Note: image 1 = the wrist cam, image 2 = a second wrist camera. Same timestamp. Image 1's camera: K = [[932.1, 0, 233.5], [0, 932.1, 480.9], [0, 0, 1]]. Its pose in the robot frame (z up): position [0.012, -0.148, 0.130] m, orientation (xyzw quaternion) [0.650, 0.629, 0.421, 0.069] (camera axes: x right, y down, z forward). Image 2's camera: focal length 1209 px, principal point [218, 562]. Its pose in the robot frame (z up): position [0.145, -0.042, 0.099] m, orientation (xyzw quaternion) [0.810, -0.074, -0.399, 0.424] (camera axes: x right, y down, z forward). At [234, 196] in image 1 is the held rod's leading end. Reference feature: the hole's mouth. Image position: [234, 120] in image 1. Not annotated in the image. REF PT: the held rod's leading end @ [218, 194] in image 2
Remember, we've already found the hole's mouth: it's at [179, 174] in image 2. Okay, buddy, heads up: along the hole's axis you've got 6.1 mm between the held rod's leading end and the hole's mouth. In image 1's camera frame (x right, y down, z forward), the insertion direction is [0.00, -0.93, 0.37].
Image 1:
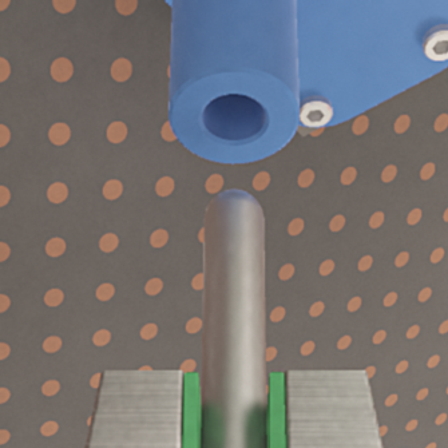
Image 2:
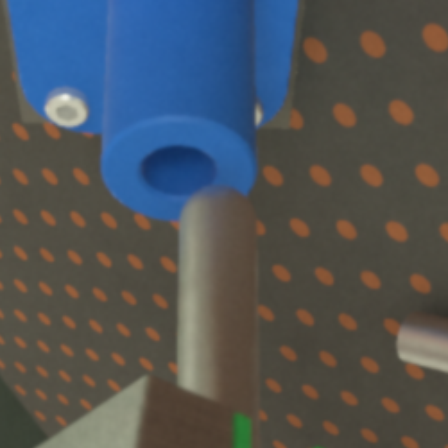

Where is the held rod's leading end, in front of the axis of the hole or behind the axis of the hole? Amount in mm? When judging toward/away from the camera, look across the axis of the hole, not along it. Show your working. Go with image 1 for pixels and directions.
Image 1: tip at [234, 196], hole at [234, 120]
Image 2: tip at [218, 194], hole at [179, 174]
Let g be the gap along the axis, d the offset away from image 1's camera, and s the offset to the right in image 1
s ≈ 0.0 mm
In image 1 it looks 8.6 mm out along the axis: 0.73 g + 0.68 d = 8.6
In image 2 it looks 1.6 mm out along the axis: 0.77 g - 0.51 d - 0.39 s = 1.6
Solving: g = 6.1 mm, d = 6.1 mm
Final answer: Behind, 6.1 mm
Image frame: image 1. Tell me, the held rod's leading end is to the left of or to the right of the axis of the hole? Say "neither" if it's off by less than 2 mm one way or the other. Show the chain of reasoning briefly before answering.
Tip at [234, 196], hole at [234, 120]
Gap along the axis ≈ 6.1 mm
Pushed straight in, it lands at [234, 156]
Its miss has a component of 0.1 px to the left
Scale that way ≈ 8.32 px/mm
Offset = 0.1 / 8.32 = 0.0 mm
Final answer: neither
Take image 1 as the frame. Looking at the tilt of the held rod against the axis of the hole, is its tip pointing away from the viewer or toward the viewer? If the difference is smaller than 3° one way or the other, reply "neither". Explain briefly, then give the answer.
Tip at [234, 196]
30 mm back along its center line: [234, 421]
If it were straight, that would be at [234, 421]
The difference has a component of 0.0 px away from the viewer
At about 3.99 px/mm, that's 0.0 / 3.99 = 0.0 mm
Its rear end leans asin(0.0 / 30) = 0° that way
Final answer: neither
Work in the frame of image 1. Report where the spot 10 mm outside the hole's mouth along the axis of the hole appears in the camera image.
[234, 189]
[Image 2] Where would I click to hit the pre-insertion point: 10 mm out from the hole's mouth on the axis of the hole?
[177, 259]
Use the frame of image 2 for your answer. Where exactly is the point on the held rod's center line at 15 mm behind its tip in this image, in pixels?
[218, 332]
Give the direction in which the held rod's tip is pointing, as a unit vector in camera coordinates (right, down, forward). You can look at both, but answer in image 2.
[0.00, -0.93, 0.37]
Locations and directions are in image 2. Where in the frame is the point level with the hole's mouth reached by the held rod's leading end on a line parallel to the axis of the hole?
[218, 141]
